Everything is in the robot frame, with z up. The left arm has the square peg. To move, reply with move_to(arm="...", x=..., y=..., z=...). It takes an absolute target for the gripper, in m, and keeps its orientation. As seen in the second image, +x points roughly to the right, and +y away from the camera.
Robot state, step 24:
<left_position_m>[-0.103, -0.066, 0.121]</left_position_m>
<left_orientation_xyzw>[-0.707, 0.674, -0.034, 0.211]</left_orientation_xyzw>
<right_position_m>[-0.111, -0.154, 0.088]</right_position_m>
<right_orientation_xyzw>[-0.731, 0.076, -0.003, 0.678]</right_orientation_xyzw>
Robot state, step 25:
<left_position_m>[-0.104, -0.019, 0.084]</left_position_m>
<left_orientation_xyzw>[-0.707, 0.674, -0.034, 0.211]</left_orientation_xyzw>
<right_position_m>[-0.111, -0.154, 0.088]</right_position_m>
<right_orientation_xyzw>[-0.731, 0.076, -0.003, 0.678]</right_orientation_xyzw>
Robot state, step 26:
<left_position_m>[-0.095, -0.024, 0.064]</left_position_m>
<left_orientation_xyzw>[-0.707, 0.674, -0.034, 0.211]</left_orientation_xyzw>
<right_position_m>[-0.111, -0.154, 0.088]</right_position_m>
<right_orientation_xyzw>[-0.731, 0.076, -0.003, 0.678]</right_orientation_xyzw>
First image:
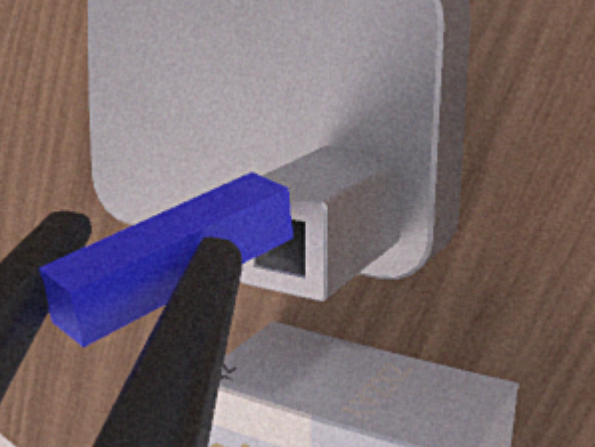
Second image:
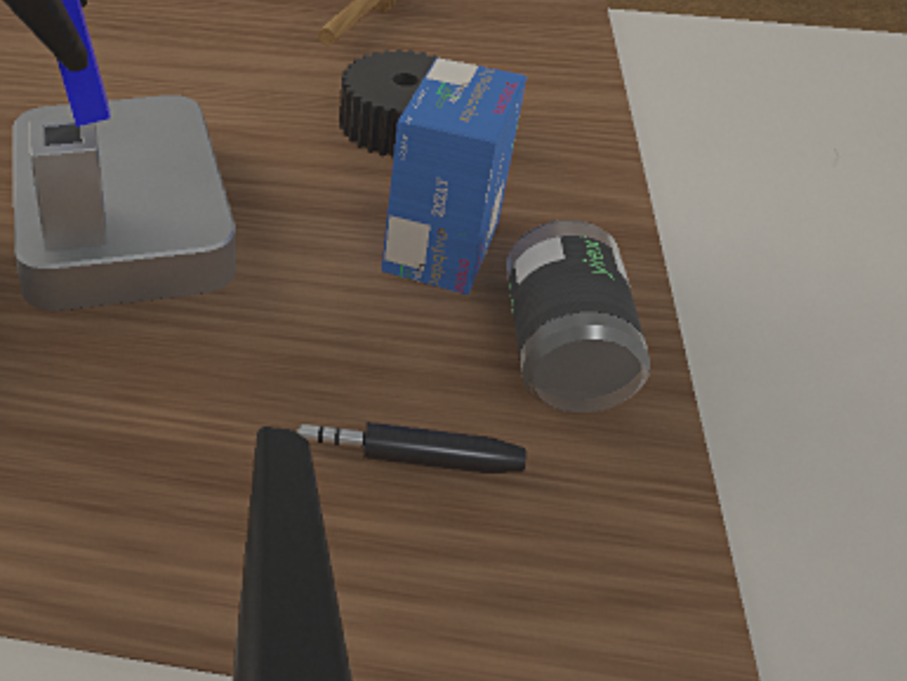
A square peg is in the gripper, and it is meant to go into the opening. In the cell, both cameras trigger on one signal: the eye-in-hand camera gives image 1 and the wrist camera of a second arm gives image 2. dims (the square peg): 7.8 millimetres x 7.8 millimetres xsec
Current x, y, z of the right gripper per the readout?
[-0.111, -0.154, 0.088]
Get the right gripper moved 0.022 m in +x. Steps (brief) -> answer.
Now at [-0.111, -0.154, 0.088]
Move by [0.022, 0.000, 0.000]
x: -0.111 + 0.022 = -0.089
y: -0.154 + 0.000 = -0.154
z: 0.088 + 0.000 = 0.088
Answer: move_to(arm="right", x=-0.089, y=-0.154, z=0.088)
